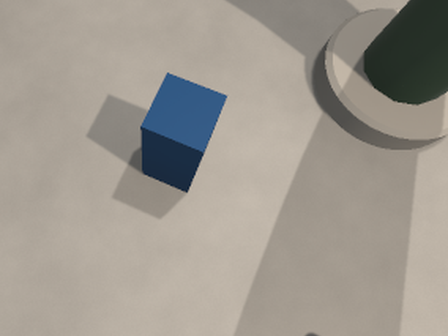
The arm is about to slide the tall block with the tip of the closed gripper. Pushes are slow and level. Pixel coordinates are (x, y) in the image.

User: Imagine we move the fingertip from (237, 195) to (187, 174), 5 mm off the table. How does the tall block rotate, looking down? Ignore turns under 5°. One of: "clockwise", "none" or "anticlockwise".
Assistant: clockwise
